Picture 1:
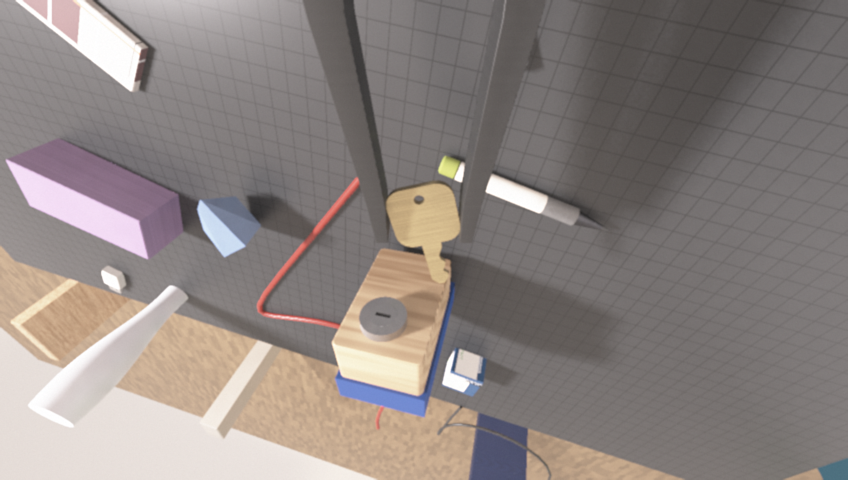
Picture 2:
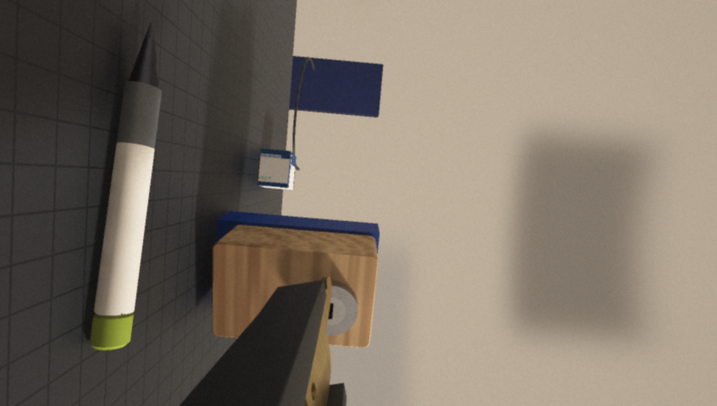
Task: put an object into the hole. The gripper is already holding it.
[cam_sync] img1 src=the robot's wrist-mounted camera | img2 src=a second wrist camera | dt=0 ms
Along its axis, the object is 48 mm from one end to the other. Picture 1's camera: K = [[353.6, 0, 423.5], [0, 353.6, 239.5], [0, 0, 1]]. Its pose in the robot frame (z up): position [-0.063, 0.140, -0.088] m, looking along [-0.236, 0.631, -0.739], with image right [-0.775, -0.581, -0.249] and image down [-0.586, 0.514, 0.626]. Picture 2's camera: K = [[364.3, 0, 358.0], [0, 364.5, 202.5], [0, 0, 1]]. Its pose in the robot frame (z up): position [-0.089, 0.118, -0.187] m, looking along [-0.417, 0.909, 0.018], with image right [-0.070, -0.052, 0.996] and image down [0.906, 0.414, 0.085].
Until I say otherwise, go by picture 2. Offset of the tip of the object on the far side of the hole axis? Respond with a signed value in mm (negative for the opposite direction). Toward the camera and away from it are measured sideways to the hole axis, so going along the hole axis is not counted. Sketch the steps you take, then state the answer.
Picture 2: tip at [327, 279], hole at [330, 311]
Picture 1: tip at [442, 281], hole at [383, 315]
Let g be the gap along the axis, d the offset away from picture 2's camera, and s the offset to the right in picture 2
s ≈ -3.1 mm
In picture 2 it looks -10.1 mm out along the axis: 0.49 g + 0.87 d + 0.02 s = -10.1
In picture 1 it looks 27.1 mm across the axis (right is positive): -0.87 d - 0.49 s = 27.1
Solving: g = 31.7 mm, d = -29.4 mm
=> -29.4
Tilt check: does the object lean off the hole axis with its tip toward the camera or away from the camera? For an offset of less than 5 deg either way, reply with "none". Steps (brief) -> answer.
If it were straight, the object would be seen about 25° from end-on
It's seen about 39° from end-on
Its rear end leans 39 - 25 = 14° away from the camera, so its tip points toward the camera
=> toward
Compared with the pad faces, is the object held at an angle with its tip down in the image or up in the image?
up
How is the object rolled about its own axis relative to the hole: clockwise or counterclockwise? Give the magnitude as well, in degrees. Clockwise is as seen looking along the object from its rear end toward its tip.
counterclockwise, 14 deg
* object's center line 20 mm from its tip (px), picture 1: [432, 245]
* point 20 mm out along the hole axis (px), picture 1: [379, 288]
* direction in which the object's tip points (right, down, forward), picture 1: [0.23, 0.79, 0.57]
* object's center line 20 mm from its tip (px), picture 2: [320, 322]
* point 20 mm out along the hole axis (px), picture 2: [326, 336]
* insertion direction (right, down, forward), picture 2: [0.00, -0.21, 0.98]
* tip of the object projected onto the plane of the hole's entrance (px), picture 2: [334, 248]
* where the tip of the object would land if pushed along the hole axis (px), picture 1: [440, 326]
